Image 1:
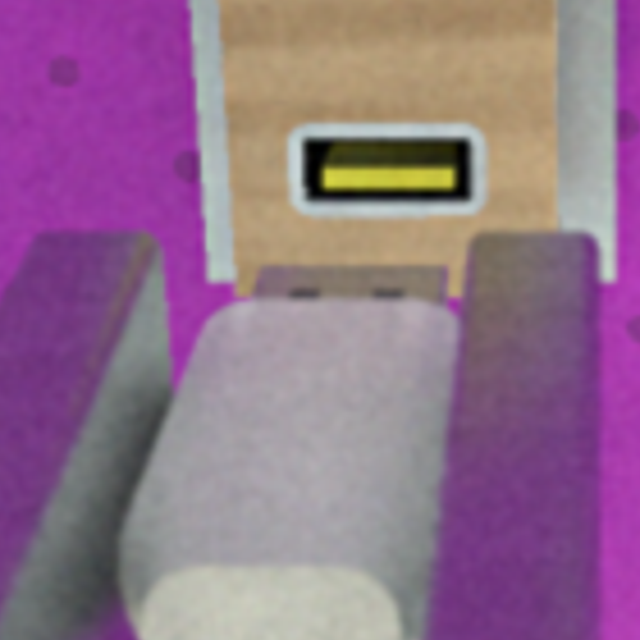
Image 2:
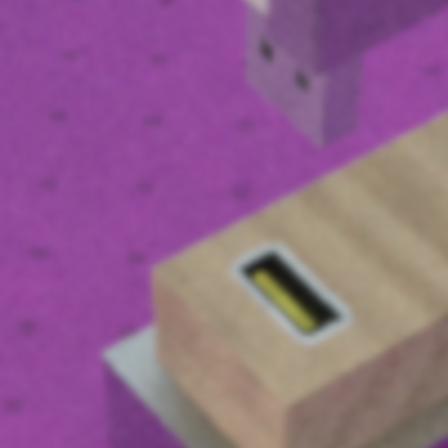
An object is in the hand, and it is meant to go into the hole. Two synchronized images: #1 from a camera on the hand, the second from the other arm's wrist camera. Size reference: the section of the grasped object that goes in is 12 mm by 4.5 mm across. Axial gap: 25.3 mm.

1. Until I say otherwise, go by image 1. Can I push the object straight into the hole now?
Yes. It's lined up and straight, so guide it straight in.
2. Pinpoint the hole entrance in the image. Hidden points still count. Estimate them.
[387, 170]
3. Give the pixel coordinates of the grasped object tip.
[355, 295]
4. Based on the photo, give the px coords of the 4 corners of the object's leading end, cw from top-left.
[261, 263], [447, 263], [449, 328], [264, 328]
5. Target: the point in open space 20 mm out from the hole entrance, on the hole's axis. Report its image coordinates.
[363, 265]
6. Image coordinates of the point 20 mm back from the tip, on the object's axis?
[323, 423]
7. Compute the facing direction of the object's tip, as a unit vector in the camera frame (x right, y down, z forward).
[0.03, -0.39, 0.92]
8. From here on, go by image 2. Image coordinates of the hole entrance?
[290, 293]
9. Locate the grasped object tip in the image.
[300, 105]
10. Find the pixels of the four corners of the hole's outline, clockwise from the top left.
[236, 268], [273, 248], [344, 317], [307, 339]
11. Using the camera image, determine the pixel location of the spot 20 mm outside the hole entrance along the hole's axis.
[298, 149]
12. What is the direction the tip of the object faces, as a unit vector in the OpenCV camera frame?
[-0.01, 0.51, 0.86]
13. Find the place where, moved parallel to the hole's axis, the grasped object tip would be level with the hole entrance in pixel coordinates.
[289, 293]
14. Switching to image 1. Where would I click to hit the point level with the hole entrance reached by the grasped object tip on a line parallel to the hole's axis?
[386, 171]
